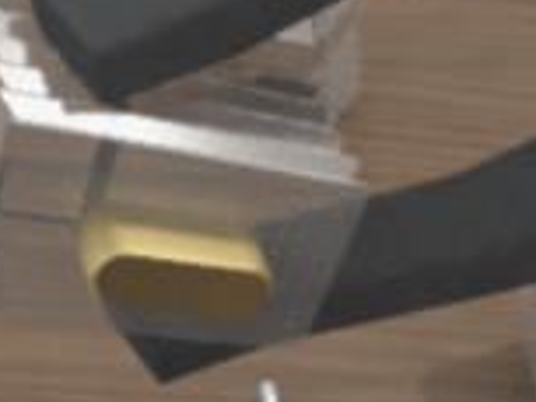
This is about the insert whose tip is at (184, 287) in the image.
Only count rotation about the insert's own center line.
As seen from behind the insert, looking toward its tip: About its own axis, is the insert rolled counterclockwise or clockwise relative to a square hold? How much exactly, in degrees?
24° counterclockwise
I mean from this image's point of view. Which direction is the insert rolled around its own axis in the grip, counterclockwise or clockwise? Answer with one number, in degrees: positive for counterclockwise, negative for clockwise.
-24
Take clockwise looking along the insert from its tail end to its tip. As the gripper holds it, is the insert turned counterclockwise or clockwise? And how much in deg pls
24° counterclockwise
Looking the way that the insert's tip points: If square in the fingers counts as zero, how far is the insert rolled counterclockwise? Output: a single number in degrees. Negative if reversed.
24
